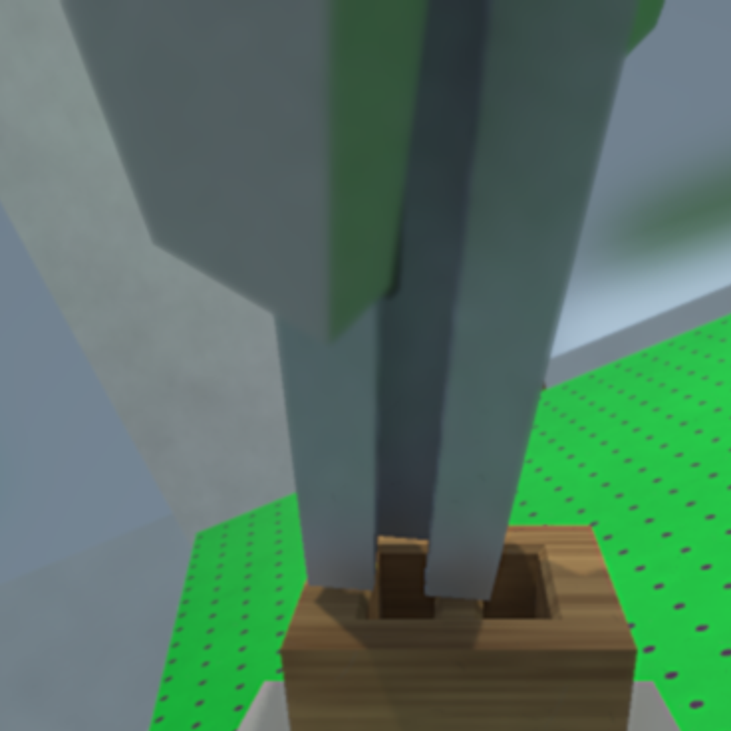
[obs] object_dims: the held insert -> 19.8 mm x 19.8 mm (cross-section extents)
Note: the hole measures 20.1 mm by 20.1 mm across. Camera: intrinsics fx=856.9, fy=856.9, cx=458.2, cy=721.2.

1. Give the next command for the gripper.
Swing the held insert's rear end 4 degrees to the left and 35 degrees away from the viewer, pivoting on its tip. Move the held insert 6.0 mm to the right and 1.8 mm toward the viewer. Then guide it straight in.
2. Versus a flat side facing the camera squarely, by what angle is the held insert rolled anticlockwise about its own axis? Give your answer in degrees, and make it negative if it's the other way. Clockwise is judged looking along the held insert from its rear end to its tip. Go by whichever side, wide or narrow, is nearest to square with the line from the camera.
-1
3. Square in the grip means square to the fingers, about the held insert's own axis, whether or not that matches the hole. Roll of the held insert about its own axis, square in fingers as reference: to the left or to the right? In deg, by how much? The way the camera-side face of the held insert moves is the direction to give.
right, 31 degrees
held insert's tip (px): (404, 517)
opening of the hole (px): (458, 578)
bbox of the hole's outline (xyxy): [366, 546, 551, 616]
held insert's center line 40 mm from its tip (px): (426, 174)
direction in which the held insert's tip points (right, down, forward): [-0.10, 0.39, 0.92]
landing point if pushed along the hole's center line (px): (406, 573)
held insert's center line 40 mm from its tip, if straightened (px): (389, 77)
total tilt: 35 degrees
